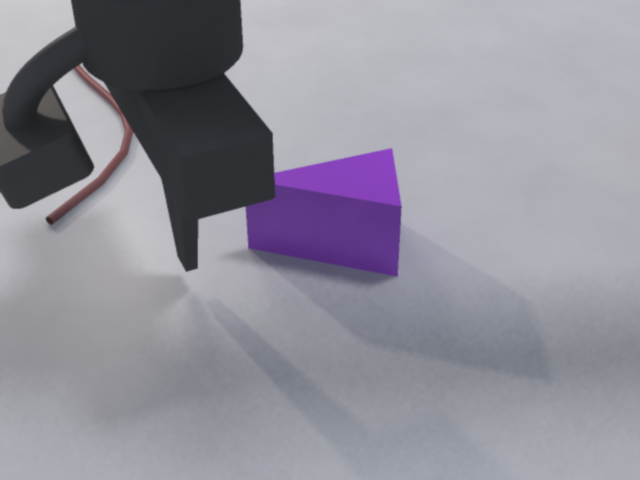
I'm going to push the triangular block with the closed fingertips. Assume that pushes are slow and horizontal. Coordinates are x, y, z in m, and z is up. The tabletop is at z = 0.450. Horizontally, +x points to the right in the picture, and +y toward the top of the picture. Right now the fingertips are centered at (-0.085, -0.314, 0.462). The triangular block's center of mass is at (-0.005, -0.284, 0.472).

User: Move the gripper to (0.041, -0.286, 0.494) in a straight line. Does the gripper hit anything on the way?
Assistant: Yes.
